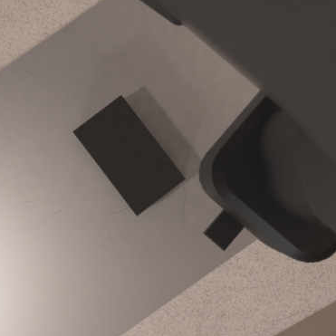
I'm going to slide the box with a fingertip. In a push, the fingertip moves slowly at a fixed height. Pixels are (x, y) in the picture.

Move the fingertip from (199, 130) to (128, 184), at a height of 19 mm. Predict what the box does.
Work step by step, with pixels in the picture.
In the picture, it goes mostly left.
The center of mass is at (128, 156).
The push's line passes below the center of mass.
Pushing left, below the center of mass, turns it clockwise.
Answer: It slides, and turns clockwise by about 45° (seen from above).
